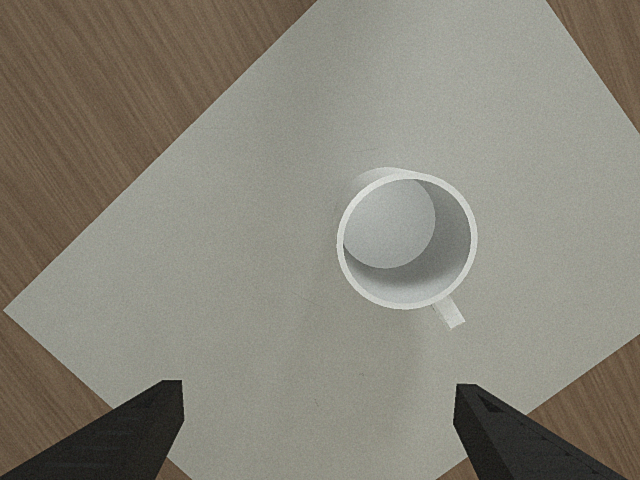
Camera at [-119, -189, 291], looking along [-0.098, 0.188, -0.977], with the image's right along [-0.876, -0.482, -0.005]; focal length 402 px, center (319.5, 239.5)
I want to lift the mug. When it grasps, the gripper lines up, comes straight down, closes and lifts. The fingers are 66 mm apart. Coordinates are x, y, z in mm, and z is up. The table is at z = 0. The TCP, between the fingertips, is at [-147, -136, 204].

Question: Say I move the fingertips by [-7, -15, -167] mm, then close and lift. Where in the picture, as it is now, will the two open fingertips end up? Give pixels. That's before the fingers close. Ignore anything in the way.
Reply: [290, 230] and [393, 231]

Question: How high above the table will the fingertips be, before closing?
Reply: 37 mm

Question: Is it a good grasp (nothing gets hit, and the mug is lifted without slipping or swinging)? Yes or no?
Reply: Yes
